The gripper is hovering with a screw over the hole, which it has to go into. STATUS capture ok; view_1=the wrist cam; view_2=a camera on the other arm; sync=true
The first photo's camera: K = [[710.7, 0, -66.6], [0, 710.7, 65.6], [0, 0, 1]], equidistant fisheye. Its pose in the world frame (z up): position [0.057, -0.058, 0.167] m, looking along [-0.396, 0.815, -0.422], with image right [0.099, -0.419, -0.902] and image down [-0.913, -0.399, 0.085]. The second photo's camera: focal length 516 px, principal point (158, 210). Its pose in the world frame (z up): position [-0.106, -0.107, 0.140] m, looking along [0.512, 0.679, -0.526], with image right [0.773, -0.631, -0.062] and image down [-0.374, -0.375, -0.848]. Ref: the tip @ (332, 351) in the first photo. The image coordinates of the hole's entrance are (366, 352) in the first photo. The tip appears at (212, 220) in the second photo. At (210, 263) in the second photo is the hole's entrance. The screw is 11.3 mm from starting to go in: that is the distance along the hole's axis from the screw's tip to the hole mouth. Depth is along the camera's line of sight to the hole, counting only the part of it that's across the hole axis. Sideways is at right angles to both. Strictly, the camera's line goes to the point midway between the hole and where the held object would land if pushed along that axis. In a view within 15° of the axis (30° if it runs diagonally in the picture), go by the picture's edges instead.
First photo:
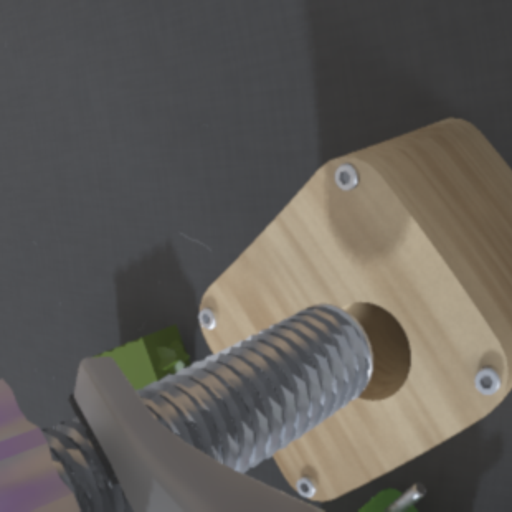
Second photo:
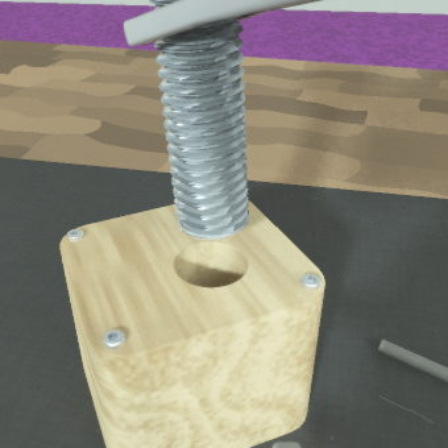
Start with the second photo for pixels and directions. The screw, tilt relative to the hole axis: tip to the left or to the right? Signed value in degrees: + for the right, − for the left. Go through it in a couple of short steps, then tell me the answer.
Tip at (212, 220)
30 mm back along its center line: (204, 117)
If it were straight, that would be at (212, 116)
The difference has a component of 7.6 px to the left
At about 4.16 px/mm, that's 7.6 / 4.16 = 1.8 mm
Its back end leans asin(1.8 / 30) = 3° that way, so its tip points to the right
Answer: 3

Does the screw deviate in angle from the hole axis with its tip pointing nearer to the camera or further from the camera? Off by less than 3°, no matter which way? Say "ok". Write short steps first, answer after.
If it were straight, the screw would be seen about 57° from end-on
It's seen about 56° from end-on
Its back end leans 57 - 56 = 1° nearer to the camera, so its tip points further from the camera
Answer: ok

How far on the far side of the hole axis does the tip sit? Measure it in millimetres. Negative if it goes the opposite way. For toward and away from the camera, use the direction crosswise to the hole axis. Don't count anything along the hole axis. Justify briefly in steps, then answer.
The second photo: tip at (212, 220), hole at (210, 263)
The first photo: tip at (332, 351), hole at (366, 352)
Let g be the gap along the axis, d the offset away from the second photo's camera, and s the offset to the right in the second photo
s ≈ 0.7 mm
In the second photo it looks 11.6 mm out along the axis: 0.79 g + 0.61 d = 11.6
In the first photo it looks -3.8 mm across the axis (down is positive): -0.92 d + 0.38 s = -3.8
Solving: g = 11.3 mm, d = 4.4 mm
Answer: 4.4

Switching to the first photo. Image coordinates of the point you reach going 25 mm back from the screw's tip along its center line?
(236, 408)

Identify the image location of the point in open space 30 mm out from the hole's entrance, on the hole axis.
(270, 415)

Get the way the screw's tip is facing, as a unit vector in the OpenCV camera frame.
[0.92, -0.13, 0.38]

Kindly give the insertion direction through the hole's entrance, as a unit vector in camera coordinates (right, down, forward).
[0.90, -0.09, 0.42]

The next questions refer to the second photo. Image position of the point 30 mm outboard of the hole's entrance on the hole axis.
(209, 166)

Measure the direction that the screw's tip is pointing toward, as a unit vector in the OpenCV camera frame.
[0.12, 0.83, 0.54]

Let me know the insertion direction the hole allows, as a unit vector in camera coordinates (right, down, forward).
[0.06, 0.85, 0.53]

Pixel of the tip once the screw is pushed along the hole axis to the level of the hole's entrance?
(213, 253)

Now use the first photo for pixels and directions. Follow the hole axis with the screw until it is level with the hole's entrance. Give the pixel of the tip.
(364, 330)
